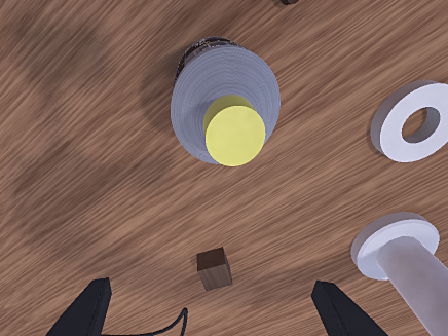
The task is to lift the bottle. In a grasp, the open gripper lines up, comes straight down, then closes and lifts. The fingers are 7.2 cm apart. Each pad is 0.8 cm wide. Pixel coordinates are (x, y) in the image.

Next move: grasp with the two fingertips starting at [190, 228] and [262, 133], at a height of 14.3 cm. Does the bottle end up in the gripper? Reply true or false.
false
